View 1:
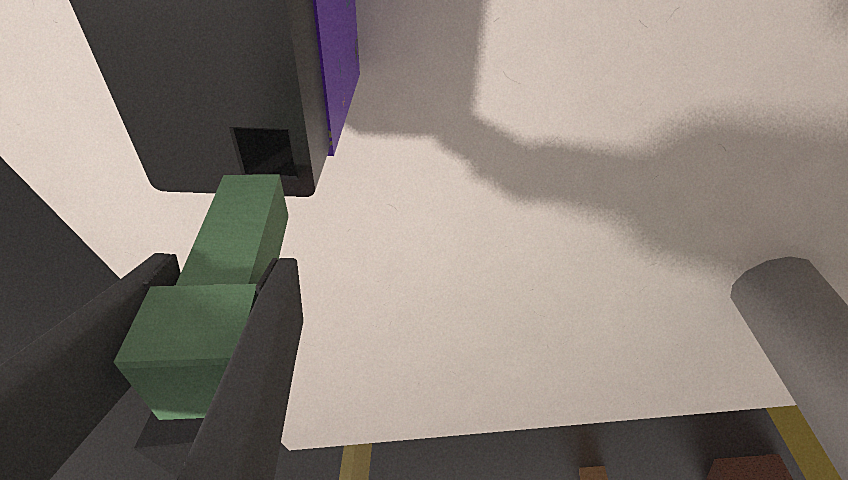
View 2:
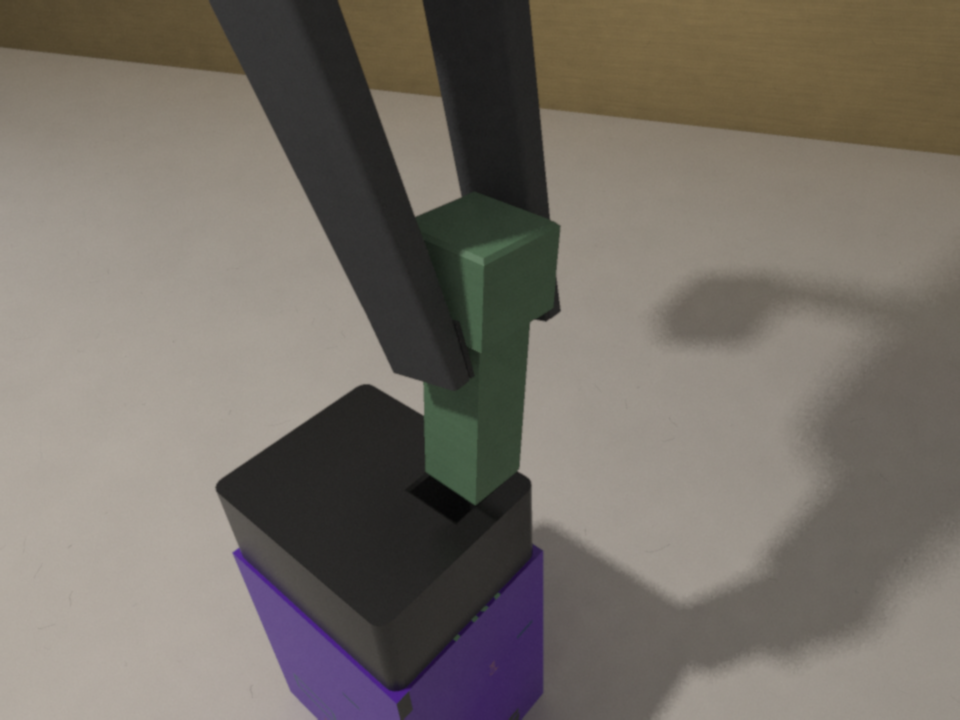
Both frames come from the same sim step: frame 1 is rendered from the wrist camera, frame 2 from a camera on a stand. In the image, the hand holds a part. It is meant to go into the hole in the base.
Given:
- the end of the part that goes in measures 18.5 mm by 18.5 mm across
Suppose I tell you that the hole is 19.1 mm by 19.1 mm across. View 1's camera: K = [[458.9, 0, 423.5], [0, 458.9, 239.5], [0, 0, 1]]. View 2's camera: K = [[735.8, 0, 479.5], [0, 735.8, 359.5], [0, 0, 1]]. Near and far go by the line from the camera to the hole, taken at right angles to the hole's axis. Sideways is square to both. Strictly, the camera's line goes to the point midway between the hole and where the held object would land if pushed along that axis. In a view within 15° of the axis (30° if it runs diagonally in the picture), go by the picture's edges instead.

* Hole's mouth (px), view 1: (265, 154)
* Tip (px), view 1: (257, 195)
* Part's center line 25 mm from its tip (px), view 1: (241, 244)
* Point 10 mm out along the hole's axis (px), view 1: (257, 169)
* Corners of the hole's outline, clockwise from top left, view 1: (232, 129), (287, 131), (295, 177), (244, 175)
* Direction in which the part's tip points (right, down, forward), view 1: [-0.06, -0.69, 0.73]
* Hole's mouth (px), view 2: (454, 485)
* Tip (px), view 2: (472, 471)
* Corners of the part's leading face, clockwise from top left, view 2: (425, 472), (470, 439), (519, 470), (475, 506)
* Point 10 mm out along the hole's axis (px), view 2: (452, 462)
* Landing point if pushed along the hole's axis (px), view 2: (475, 502)
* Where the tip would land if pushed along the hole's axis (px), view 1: (267, 175)

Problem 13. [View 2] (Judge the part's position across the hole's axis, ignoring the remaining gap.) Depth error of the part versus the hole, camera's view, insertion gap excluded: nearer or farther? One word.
nearer

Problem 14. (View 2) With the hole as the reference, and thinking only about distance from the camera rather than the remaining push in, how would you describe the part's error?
Closer to the camera than the target

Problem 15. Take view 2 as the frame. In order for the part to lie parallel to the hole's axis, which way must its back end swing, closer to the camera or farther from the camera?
Closer

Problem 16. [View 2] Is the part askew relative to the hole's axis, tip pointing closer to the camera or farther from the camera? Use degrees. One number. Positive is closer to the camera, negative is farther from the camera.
2

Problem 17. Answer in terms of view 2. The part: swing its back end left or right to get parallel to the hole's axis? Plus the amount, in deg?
5° left

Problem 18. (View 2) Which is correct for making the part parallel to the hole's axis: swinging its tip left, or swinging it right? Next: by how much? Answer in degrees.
5° right

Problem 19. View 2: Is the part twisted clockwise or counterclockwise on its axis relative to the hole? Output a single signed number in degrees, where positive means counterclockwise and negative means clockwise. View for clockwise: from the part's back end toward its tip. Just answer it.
0
